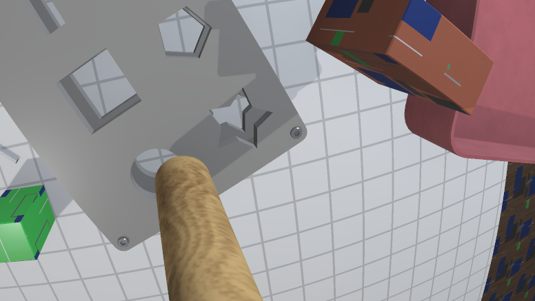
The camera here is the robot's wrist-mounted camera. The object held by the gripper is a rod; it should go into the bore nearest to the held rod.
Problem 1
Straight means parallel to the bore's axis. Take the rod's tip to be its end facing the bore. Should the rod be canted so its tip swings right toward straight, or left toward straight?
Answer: Right

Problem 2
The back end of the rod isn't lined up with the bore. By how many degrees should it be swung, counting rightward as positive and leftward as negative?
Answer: -3°

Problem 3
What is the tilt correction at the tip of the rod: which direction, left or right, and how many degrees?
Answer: Right, 3°

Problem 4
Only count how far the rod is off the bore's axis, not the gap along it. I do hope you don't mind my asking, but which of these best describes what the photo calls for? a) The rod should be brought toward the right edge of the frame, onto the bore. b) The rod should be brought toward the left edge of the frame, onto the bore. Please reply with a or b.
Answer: b

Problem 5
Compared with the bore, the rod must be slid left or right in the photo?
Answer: Left

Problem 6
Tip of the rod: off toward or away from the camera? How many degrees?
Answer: Toward, 4°
